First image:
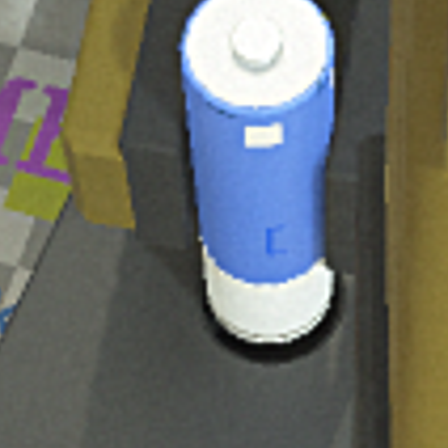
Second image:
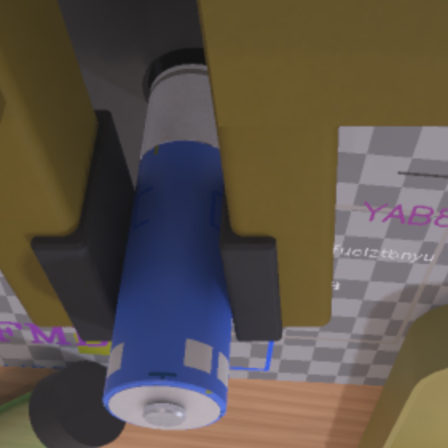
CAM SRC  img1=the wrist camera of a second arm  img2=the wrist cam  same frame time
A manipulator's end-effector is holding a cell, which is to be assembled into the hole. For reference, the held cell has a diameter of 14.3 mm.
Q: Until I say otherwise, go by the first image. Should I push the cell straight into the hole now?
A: Yes. It's lined up and straight, so slide it straight in.
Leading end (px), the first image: (269, 287)
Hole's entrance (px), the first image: (270, 295)
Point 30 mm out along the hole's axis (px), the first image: (264, 165)
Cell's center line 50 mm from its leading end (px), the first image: (257, 45)
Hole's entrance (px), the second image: (200, 93)
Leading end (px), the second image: (198, 99)
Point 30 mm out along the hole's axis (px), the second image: (183, 257)
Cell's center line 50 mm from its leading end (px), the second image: (165, 409)
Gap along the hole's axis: 1.5 mm
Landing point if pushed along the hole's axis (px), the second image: (199, 92)
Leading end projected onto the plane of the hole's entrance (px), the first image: (269, 293)
